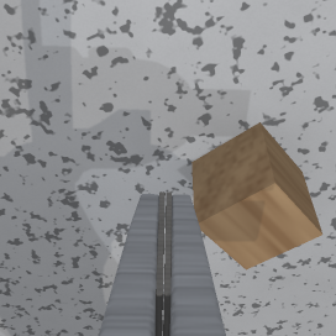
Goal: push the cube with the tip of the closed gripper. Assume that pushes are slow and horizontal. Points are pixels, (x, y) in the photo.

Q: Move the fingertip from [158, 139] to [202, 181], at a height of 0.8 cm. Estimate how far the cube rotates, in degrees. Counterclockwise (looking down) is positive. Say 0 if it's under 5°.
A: 32
